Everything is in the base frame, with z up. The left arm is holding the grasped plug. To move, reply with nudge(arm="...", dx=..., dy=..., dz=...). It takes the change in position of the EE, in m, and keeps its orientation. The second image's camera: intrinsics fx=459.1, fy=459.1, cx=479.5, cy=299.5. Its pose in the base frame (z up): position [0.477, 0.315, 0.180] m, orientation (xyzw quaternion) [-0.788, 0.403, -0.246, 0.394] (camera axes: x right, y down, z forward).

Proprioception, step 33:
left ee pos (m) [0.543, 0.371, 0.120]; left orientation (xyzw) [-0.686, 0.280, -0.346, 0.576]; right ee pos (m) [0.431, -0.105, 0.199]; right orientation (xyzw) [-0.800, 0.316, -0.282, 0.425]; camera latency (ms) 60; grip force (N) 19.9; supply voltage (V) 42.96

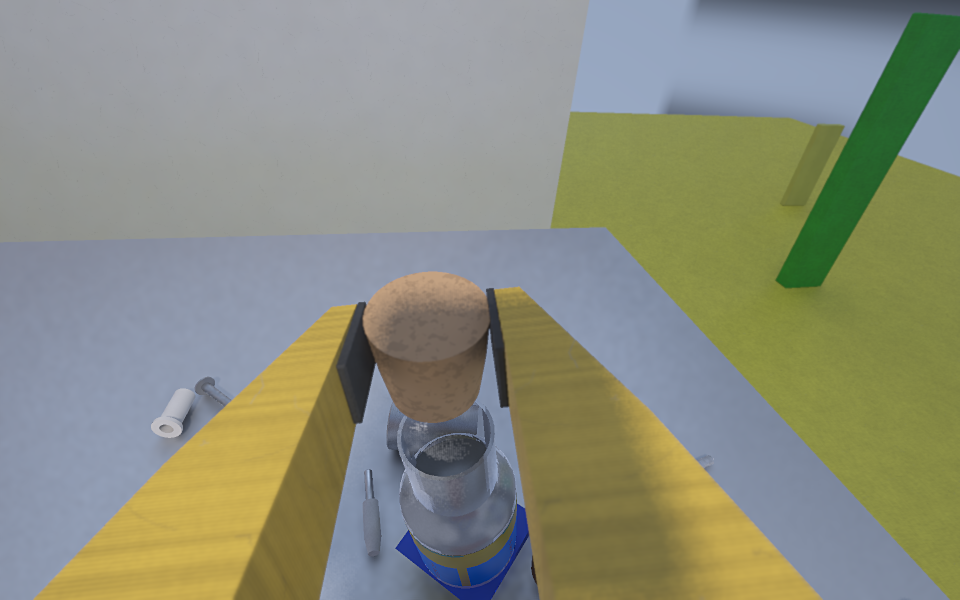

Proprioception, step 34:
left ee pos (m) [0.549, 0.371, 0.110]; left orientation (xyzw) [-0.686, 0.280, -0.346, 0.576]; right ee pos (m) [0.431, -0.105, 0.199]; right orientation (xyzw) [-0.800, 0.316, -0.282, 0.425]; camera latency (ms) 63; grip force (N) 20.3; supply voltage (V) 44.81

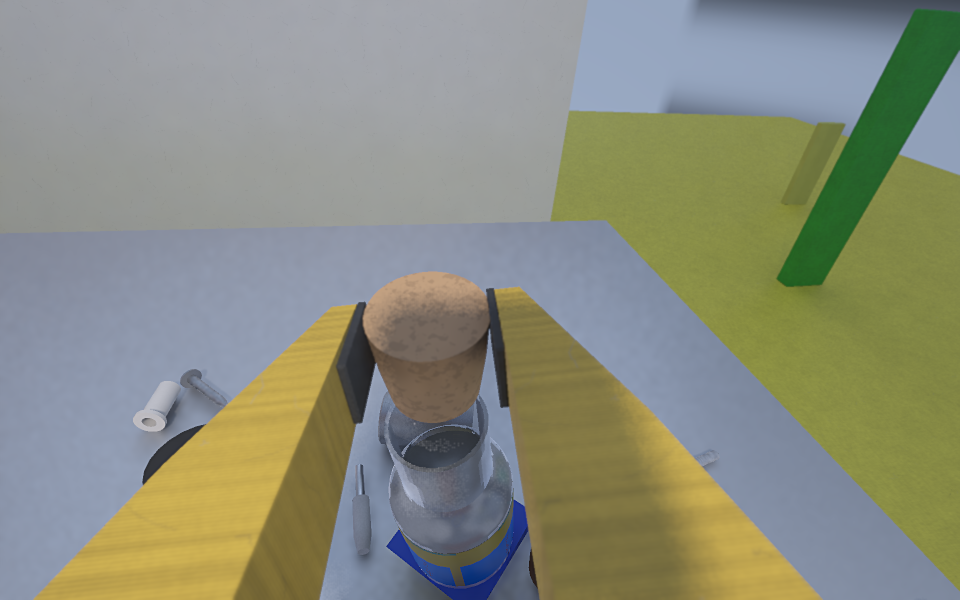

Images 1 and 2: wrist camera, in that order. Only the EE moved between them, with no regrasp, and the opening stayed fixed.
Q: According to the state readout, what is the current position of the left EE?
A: [0.549, 0.371, 0.110]
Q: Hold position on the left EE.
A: nudge(arm="left", dx=0.000, dy=0.000, dz=0.000)
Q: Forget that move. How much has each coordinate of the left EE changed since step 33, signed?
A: [0.006, 0.000, -0.010]
